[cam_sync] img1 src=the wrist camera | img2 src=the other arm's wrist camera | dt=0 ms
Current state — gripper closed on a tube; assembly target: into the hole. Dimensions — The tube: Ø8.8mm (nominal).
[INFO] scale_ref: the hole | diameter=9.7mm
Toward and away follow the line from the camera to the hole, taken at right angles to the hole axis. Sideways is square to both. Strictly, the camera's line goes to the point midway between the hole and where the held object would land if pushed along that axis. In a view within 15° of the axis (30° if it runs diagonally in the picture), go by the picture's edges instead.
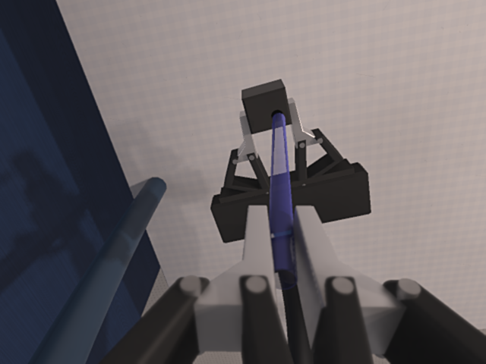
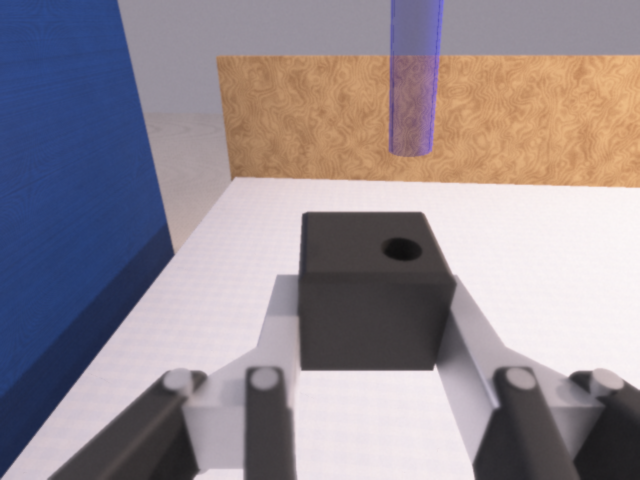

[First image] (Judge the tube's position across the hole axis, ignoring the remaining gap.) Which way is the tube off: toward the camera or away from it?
Toward the camera, 4.8 mm.

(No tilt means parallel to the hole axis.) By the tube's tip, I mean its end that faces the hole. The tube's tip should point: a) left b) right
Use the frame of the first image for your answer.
a

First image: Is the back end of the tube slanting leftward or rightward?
It slants leftward.

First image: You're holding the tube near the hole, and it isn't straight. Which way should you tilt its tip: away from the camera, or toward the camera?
toward

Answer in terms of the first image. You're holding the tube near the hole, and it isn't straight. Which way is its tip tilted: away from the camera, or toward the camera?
away
